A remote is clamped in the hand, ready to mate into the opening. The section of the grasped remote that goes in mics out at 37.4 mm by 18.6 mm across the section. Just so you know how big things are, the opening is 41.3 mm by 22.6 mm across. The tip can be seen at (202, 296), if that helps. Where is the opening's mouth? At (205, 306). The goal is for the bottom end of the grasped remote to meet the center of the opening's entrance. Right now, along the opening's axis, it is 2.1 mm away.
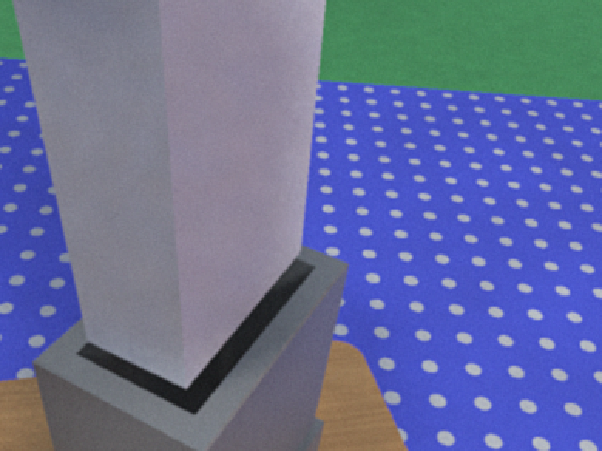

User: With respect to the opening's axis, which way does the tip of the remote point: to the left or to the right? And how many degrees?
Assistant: 2 deg right

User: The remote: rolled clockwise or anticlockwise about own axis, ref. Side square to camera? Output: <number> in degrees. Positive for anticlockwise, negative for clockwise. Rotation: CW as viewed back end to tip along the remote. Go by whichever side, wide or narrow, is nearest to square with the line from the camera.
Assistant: -34
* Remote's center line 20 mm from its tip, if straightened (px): (204, 197)

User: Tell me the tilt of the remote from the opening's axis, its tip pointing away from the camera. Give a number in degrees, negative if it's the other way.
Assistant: 0
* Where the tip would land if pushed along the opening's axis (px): (201, 305)
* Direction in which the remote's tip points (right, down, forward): [-0.01, 0.70, 0.72]
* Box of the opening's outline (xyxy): [75, 225, 316, 415]
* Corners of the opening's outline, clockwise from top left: (75, 353), (213, 225), (316, 266), (194, 415)
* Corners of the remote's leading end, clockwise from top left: (95, 343), (215, 226), (294, 255), (185, 386)
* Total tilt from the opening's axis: 2 deg
